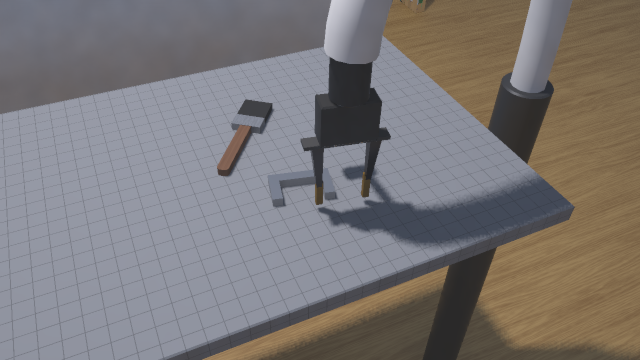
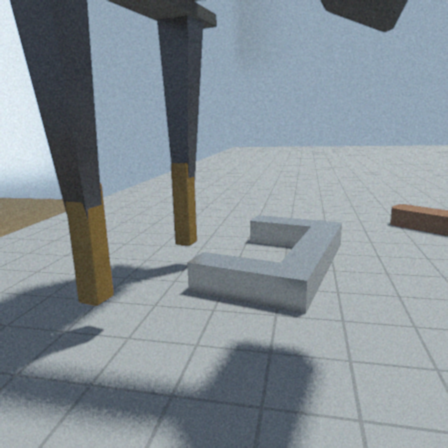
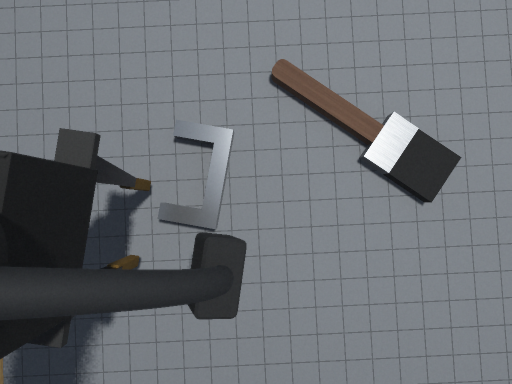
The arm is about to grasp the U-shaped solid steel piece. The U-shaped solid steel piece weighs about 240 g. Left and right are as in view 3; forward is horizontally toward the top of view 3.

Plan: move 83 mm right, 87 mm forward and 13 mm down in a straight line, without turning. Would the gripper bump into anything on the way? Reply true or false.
true
